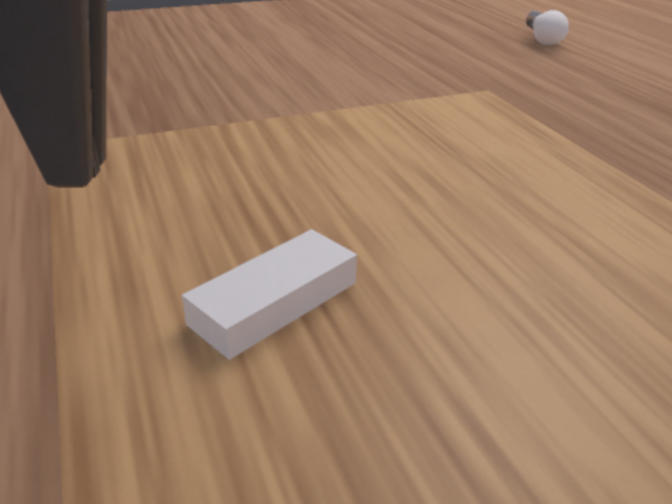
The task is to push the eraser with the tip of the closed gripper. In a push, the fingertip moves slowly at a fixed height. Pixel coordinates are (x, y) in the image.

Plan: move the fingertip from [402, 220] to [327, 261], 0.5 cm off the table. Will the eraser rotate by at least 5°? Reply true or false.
false
